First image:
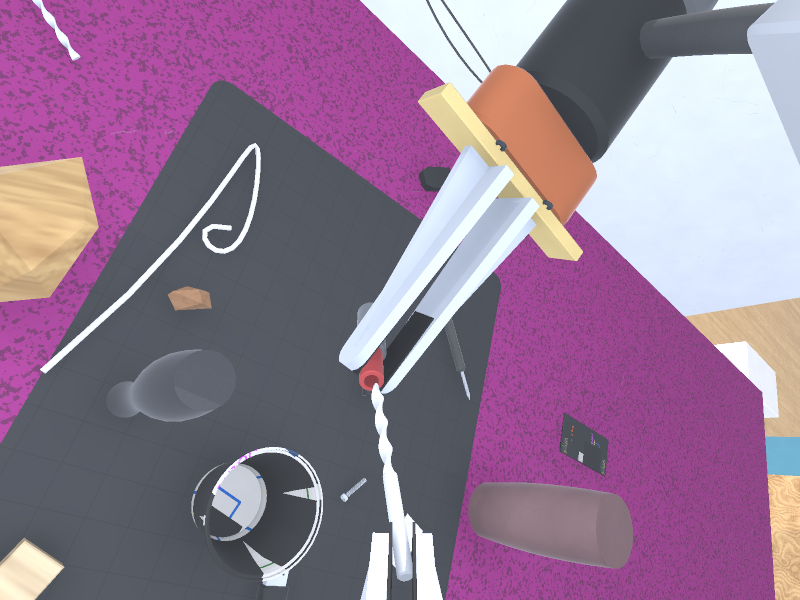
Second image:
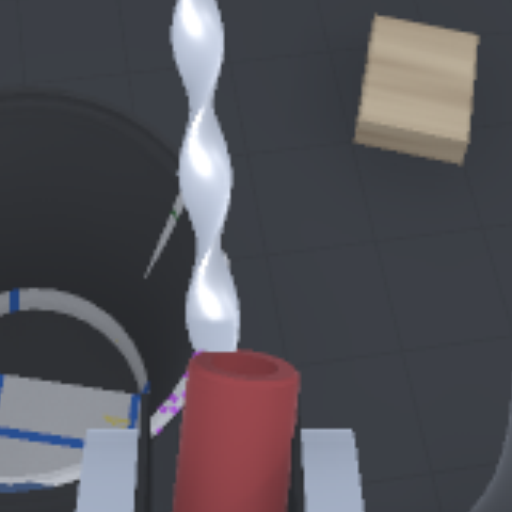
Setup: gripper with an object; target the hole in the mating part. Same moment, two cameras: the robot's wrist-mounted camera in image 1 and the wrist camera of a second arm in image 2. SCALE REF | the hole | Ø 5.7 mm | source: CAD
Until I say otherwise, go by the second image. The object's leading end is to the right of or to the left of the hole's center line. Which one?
left

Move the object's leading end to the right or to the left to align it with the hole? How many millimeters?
3 mm right
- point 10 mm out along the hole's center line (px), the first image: (371, 398)
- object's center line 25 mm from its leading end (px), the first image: (384, 441)

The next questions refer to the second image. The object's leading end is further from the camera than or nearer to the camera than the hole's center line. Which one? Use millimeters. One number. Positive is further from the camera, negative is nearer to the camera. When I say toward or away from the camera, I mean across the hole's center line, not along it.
0
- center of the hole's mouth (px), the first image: (371, 381)
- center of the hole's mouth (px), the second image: (244, 364)

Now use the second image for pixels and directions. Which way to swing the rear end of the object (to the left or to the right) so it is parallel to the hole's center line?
right

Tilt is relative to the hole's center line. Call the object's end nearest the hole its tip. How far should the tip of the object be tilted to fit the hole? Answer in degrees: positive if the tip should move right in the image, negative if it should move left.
-10°
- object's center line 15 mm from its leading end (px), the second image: (204, 157)
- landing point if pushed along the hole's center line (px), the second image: (212, 360)
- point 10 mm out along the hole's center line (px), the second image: (257, 237)

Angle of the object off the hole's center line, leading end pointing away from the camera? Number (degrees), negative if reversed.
-1
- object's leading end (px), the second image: (214, 348)
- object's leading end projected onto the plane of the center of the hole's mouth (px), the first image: (376, 385)
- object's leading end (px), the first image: (376, 387)
